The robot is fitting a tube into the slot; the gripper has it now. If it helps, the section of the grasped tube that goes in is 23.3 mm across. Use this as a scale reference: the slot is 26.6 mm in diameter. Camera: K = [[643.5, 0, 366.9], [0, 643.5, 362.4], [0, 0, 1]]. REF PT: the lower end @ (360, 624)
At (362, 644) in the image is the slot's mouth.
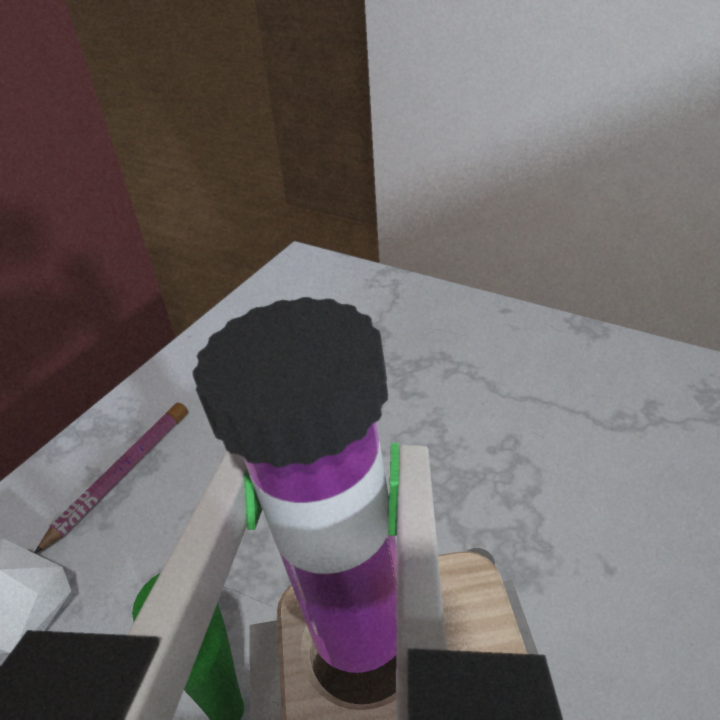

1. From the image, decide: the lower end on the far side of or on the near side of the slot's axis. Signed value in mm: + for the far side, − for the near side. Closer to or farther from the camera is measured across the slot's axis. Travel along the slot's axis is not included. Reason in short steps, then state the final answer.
Lower end at (360, 624), slot at (362, 644)
Gap along the axis ≈ 9.5 mm
Pushed straight in, it lands at (362, 643)
Its miss has a component of 0.7 px to the far side
Scale that way ≈ 3.97 px/mm
Offset = 0.7 / 3.97 = 0.2 mm
=> 0.2

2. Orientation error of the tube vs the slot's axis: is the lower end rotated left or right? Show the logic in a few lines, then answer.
Lower end at (360, 624)
50 mm back along its center line: (324, 493)
If it were straight, that would be at (342, 493)
The difference has a component of 17.1 px left
At about 5.37 px/mm, that's 17.1 / 5.37 = 3.2 mm
Its top leans asin(3.2 / 50) = 4° that way, so its lower end points right
=> Right

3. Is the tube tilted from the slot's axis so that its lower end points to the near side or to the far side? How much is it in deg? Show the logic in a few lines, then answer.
If it were straight, the tube would be seen about 27° from end-on
It's seen about 28° from end-on
Its top leans 28 - 27 = 1° to the far side, so its lower end points to the near side
=> Near side, 1°
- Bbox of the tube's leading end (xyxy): [316, 584, 404, 669]
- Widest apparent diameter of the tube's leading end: 89 px
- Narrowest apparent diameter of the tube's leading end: 82 px
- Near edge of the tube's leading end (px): (366, 668)
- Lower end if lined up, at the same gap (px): (360, 625)
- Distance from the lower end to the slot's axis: 0.2 mm
